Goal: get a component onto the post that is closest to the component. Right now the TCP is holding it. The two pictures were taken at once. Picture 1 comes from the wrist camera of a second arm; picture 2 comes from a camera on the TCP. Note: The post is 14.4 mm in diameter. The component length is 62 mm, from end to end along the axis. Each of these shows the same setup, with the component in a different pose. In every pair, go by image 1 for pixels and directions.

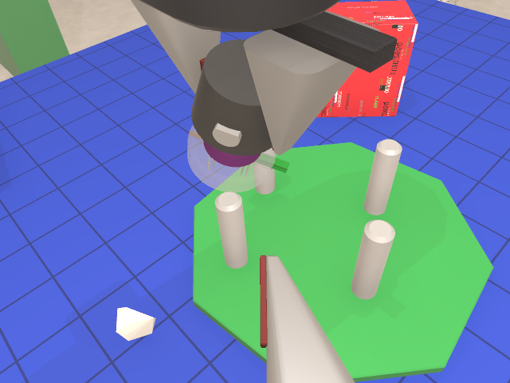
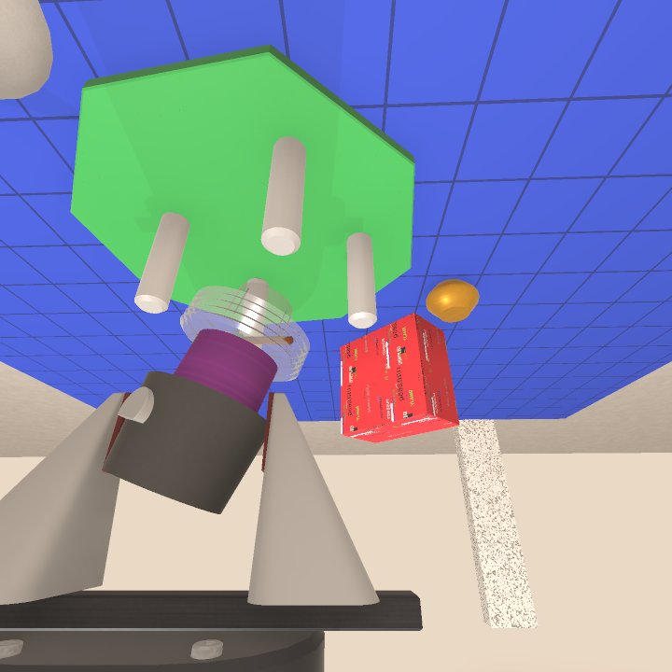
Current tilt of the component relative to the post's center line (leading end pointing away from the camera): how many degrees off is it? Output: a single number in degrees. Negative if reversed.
+16.5

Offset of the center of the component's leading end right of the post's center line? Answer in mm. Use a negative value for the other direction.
+2

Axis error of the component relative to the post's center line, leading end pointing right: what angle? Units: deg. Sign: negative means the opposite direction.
-10.4

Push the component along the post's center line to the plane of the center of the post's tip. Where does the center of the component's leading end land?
(232, 201)

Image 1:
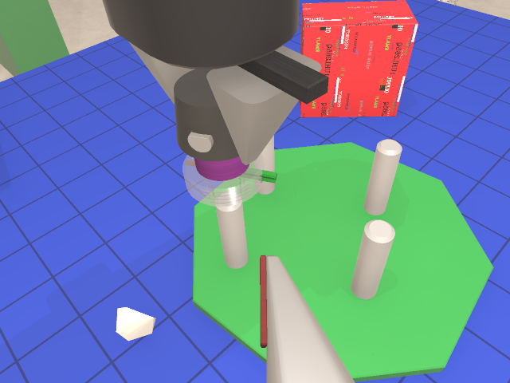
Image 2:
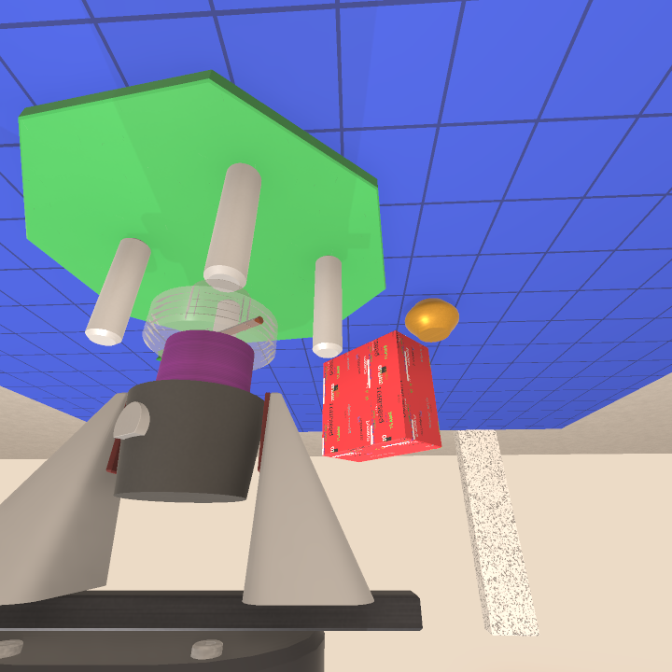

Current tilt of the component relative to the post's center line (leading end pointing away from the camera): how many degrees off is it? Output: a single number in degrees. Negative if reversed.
0.0

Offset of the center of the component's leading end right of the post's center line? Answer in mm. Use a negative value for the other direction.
0

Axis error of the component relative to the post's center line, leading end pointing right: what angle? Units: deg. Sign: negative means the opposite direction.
0.0

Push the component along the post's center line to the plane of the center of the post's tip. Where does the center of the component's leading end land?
(228, 198)

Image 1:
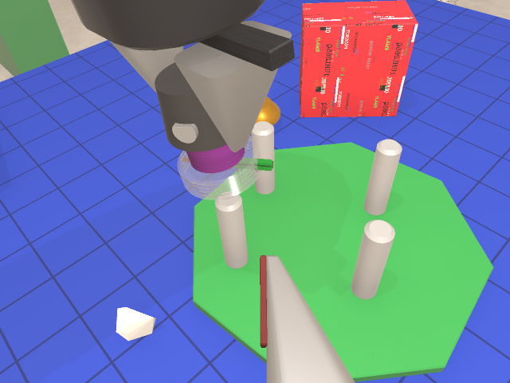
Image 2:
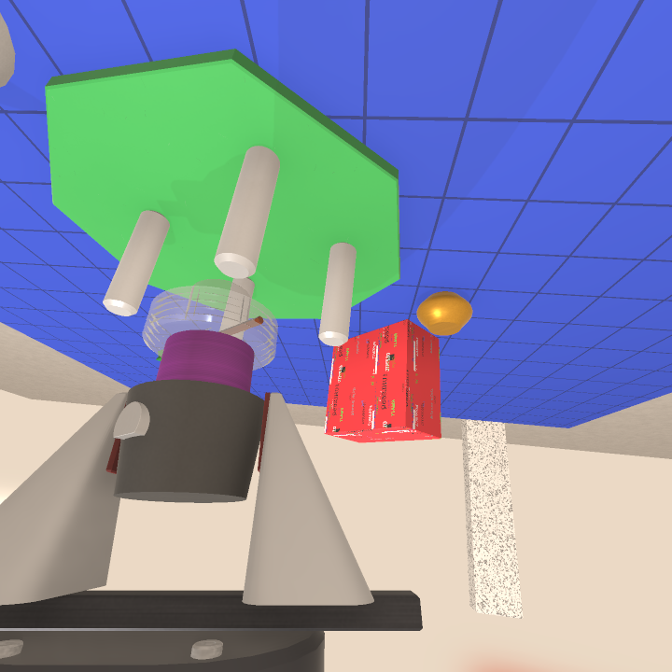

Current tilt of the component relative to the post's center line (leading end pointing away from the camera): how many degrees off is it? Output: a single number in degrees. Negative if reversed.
-2.6

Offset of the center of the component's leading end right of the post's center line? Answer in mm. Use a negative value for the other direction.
0

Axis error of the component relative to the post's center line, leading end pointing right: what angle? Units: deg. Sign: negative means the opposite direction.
+6.7

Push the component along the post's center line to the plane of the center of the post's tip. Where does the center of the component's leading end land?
(228, 200)

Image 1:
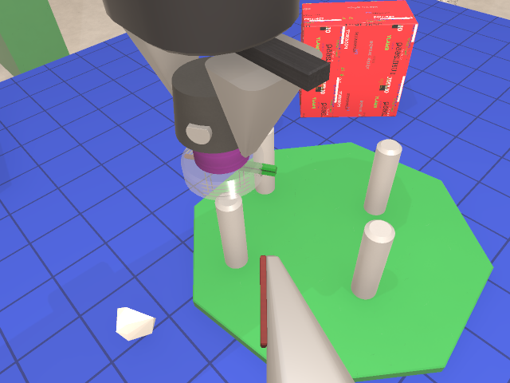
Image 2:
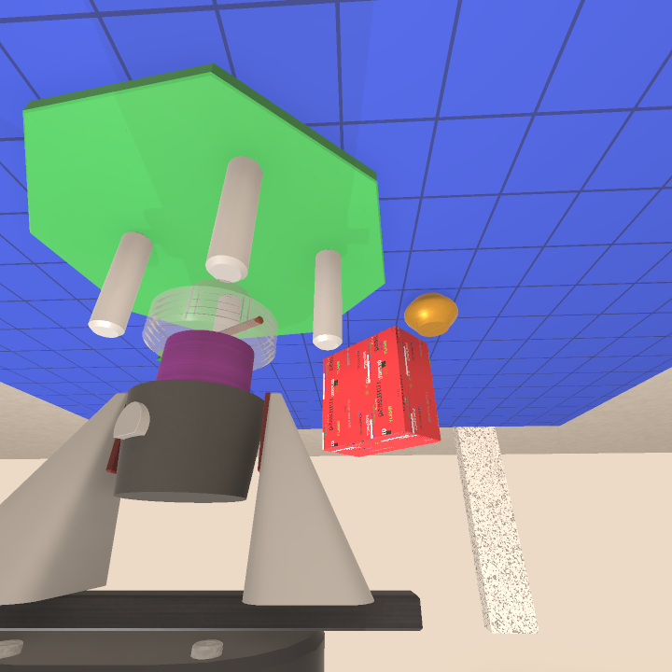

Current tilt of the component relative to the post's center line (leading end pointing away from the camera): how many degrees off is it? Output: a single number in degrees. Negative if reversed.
+0.1

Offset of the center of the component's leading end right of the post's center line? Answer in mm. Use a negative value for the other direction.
0

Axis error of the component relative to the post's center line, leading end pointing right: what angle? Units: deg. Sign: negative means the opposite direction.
0.0

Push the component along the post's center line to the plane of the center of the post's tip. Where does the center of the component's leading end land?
(228, 198)

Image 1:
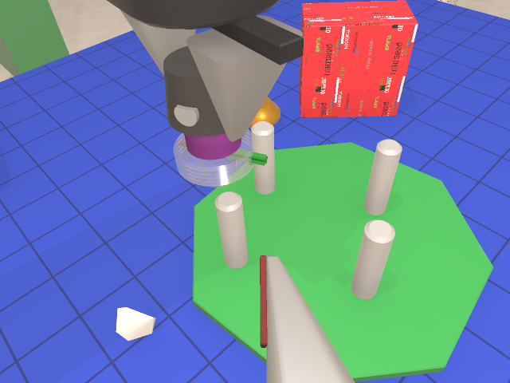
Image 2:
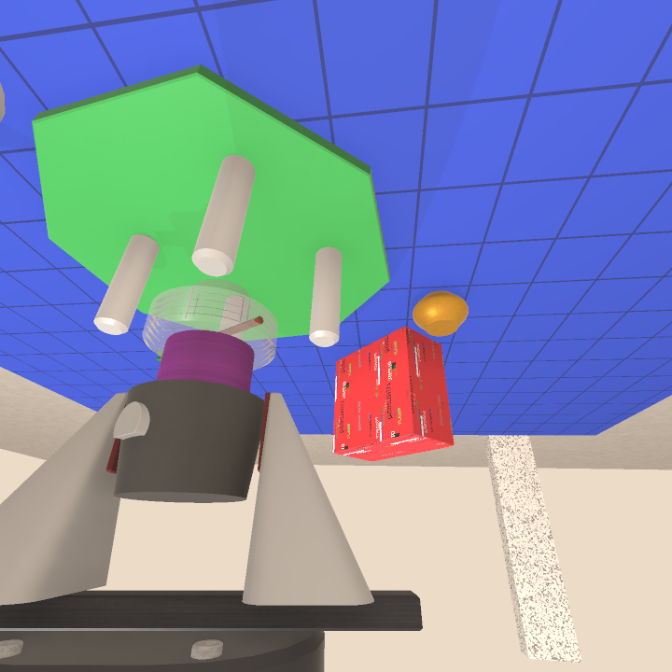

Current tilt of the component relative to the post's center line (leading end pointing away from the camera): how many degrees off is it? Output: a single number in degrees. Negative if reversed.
-2.4

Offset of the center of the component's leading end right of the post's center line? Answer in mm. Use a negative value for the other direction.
-3

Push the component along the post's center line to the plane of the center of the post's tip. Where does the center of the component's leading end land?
(221, 192)
